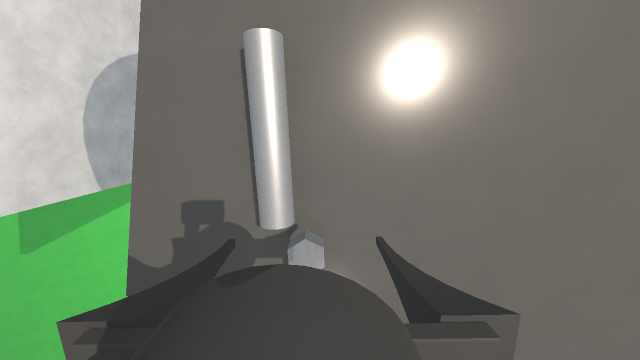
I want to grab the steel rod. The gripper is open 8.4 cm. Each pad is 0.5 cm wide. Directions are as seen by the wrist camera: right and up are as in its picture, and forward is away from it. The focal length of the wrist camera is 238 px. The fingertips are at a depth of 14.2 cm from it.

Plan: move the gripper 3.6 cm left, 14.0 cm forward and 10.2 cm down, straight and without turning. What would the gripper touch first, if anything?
Nothing
